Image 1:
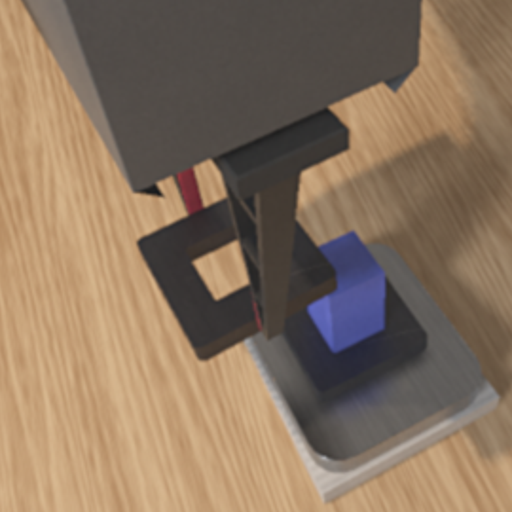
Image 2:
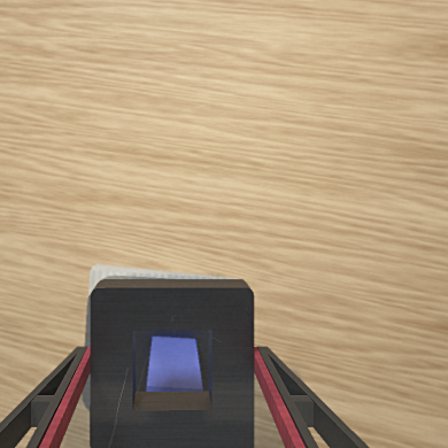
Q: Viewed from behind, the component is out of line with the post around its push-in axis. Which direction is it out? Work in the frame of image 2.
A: Counterclockwise
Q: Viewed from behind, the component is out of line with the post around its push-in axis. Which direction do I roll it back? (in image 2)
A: Clockwise
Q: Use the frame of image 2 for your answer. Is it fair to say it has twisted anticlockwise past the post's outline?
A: Yes
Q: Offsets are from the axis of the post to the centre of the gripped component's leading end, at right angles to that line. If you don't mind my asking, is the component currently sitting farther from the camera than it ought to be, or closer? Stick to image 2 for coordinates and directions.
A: closer
